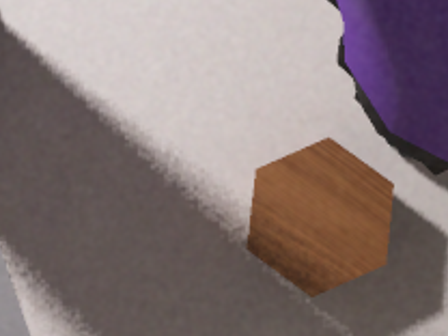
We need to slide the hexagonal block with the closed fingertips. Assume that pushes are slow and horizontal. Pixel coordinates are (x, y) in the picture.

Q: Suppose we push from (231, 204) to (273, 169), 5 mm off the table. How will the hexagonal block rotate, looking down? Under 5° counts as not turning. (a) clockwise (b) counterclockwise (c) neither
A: a
